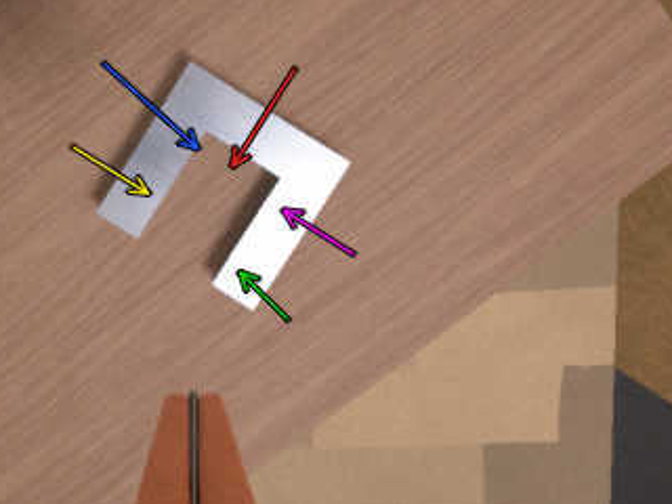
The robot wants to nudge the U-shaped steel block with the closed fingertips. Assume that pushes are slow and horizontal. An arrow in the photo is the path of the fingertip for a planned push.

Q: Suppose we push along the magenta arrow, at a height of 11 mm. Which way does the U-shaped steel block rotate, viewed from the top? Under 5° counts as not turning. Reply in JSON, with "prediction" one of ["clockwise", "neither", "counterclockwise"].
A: {"prediction": "neither"}
